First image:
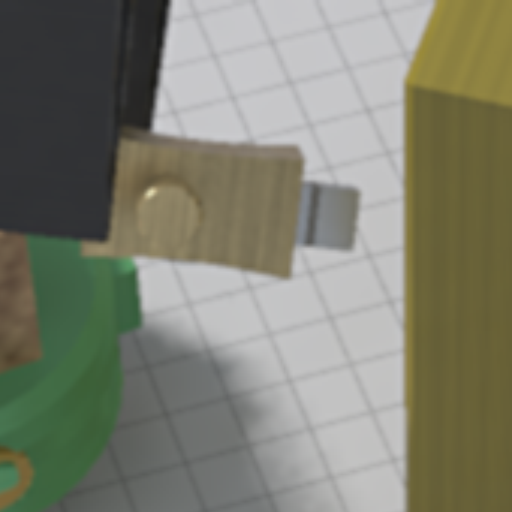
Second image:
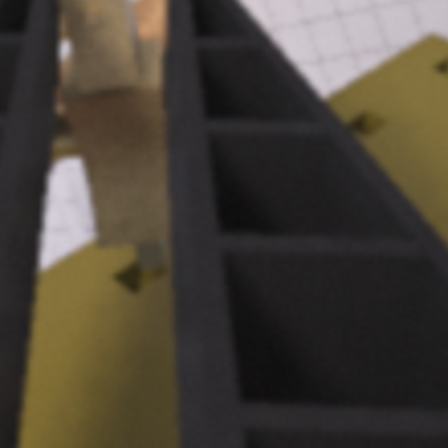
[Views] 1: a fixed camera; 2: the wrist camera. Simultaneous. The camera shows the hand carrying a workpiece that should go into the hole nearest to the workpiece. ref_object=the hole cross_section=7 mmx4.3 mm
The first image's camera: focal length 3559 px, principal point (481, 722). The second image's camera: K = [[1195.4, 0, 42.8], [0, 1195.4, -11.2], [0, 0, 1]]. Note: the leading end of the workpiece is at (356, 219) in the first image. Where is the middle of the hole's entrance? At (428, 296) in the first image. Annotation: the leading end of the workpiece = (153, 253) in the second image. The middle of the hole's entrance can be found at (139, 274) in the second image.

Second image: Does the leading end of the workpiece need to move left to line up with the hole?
Yes
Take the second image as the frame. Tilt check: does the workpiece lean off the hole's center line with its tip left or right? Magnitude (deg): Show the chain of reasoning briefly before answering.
Tip at (153, 253)
30 mm back along its center line: (106, 46)
If it were straight, that would be at (185, 51)
The difference has a component of 78.8 px left
At about 8.67 px/mm, that's 78.8 / 8.67 = 9.1 mm
Its tail end leans asin(9.1 / 30) = 18° that way, so its tip points right
Answer: Right, 18 degrees
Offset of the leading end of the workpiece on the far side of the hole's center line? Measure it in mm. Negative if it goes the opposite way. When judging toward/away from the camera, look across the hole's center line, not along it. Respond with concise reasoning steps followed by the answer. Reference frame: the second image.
The second image: tip at (153, 253), hole at (139, 274)
The first image: tip at (356, 219), hole at (428, 296)
Let g be the gap along the axis, d the offset away from the second image's camera, and s the offset to the right in the second image
s ≈ 1.3 mm
In the second image it looks 2.8 mm out along the axis: 0.75 g + 0.66 d = 2.8
In the first image it looks -6.0 mm across the axis (down is positive): 0.97 d - 0.26 s = -6.0
Solving: g = 8.9 mm, d = -5.8 mm
Answer: -5.8
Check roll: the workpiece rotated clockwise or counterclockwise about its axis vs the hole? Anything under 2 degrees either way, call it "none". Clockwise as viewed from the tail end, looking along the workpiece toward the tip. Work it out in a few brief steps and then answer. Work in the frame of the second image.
Across its tip, its midline runs from (140, 254) to (166, 251)
Matched to the hole, that would run from (143, 248) to (163, 257)
So it's rolled about 42° counterclockwise
Answer: Counterclockwise
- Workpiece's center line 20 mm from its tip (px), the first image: (158, 195)
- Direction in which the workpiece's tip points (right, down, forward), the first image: [0.99, 0.10, 0.14]
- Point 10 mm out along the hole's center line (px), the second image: (148, 215)
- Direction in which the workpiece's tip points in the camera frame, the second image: [0.22, 0.89, 0.40]
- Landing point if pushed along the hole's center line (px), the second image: (145, 305)
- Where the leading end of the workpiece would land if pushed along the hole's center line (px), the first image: (440, 238)
